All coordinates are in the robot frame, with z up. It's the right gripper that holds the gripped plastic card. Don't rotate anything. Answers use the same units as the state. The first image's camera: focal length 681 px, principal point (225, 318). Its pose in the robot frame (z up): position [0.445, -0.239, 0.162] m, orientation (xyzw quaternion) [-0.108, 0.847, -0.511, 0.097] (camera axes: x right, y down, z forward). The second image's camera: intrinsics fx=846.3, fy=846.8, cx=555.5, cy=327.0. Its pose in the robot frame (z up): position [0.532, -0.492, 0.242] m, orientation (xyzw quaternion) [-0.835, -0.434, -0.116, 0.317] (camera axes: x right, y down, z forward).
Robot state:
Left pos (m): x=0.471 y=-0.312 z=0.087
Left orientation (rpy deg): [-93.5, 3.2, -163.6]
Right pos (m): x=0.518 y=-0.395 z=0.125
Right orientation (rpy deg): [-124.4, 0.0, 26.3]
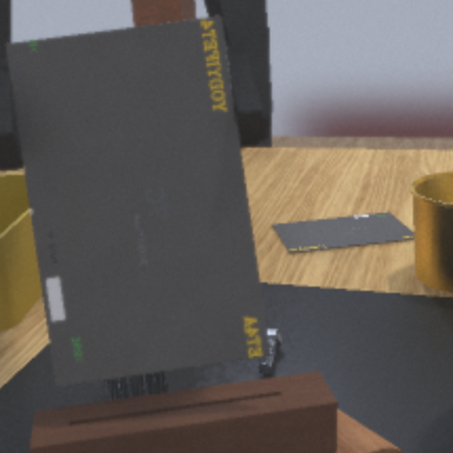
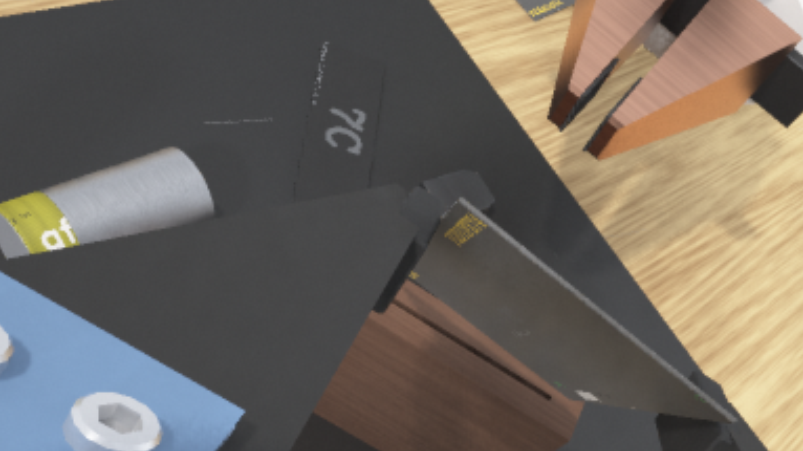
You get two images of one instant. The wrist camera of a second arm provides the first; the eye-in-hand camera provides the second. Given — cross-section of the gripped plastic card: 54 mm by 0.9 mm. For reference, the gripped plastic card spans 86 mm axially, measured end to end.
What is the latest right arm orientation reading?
[-124.4, 0.0, 26.3]
